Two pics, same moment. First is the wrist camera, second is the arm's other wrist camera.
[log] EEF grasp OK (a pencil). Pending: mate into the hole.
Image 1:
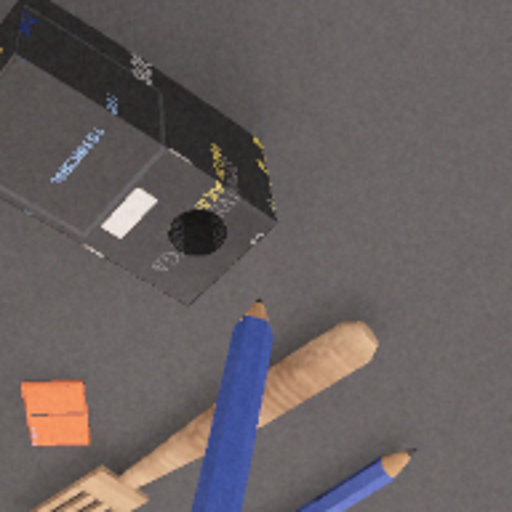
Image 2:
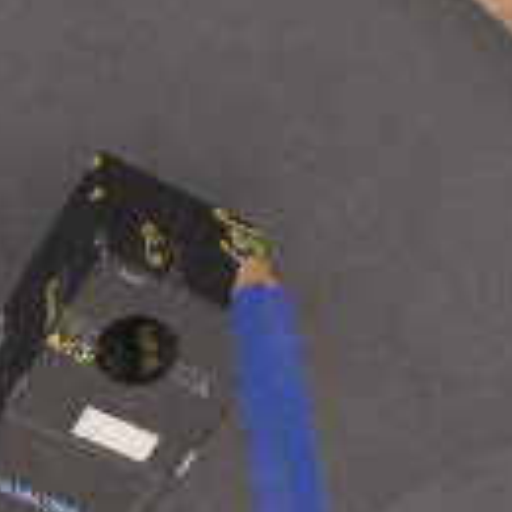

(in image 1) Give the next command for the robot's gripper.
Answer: Swing the pencil's rear end 12 deg right and 3 deg to the far side, pivoting on its leading end. Move the pencil 10 mm left and 18 mm to the near side. Then slide it straight in.
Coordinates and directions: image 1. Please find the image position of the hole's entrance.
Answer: x=197, y=233
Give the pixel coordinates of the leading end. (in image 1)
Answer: x=259, y=299
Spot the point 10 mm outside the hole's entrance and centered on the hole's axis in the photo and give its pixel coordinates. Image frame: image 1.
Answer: x=200, y=265
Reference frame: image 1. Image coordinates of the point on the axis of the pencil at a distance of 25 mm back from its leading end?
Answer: x=243, y=383
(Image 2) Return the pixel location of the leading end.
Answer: x=249, y=250
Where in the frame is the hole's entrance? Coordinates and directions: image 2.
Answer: x=136, y=351
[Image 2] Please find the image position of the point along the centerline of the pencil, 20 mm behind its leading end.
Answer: x=265, y=363
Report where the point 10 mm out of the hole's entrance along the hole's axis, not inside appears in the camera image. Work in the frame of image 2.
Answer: x=139, y=394
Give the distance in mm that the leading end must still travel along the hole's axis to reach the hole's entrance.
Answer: 0 mm
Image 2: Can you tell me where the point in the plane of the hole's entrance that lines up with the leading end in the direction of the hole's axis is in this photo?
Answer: x=249, y=249
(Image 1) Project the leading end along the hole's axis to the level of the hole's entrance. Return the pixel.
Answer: x=259, y=298
